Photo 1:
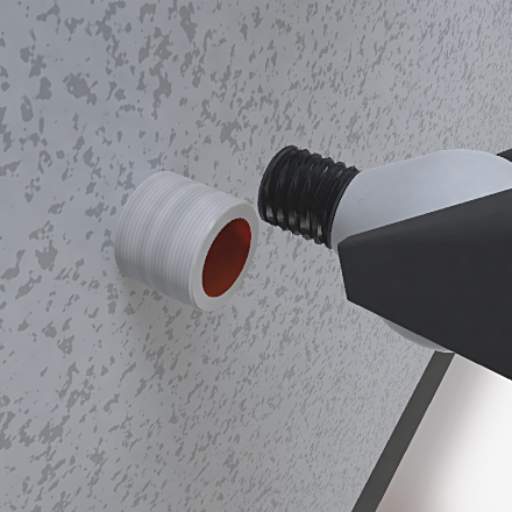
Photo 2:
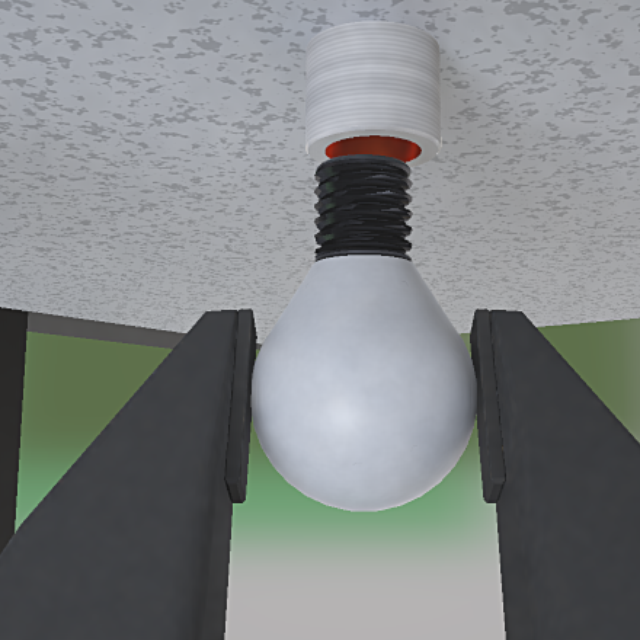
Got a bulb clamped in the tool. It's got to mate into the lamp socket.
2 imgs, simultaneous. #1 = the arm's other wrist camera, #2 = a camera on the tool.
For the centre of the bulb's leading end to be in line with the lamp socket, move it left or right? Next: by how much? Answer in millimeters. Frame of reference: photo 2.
right, 1 mm

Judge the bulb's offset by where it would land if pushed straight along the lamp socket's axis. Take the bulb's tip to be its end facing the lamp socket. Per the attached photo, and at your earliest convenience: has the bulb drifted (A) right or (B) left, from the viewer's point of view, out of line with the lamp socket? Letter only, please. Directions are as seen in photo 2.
B

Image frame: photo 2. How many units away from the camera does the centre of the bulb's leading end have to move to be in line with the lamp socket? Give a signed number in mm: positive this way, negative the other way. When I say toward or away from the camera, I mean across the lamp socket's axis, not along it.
16

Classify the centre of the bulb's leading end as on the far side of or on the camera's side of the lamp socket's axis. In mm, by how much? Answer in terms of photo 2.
camera's side, 16 mm

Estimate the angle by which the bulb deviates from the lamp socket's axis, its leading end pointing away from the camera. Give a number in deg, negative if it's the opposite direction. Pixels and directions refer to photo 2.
0
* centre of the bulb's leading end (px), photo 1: (278, 183)
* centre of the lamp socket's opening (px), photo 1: (227, 258)
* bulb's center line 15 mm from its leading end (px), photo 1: (371, 219)
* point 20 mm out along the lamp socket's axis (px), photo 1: (338, 306)
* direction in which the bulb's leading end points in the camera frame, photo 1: [-0.86, -0.37, 0.35]
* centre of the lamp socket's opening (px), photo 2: (373, 152)
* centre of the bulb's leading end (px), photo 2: (363, 168)
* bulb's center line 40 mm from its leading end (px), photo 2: (364, 507)
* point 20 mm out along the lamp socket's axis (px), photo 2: (373, 293)
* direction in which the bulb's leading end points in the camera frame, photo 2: [0.00, -0.99, 0.17]
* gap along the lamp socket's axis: 7 mm
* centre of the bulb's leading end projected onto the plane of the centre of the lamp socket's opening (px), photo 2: (363, 111)
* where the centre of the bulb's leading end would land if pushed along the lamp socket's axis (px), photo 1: (235, 167)
